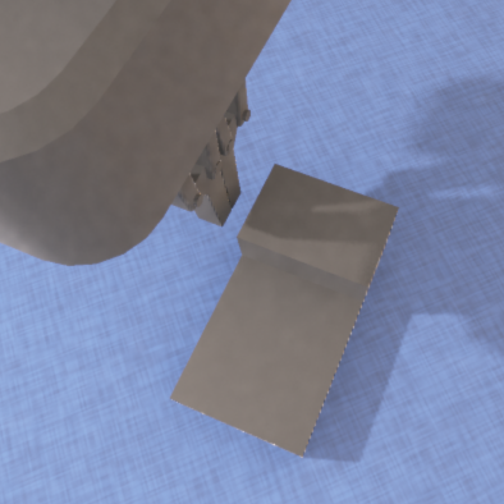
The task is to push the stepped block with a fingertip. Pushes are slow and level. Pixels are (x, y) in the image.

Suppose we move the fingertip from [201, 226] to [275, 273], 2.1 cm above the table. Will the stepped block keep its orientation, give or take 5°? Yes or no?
Yes
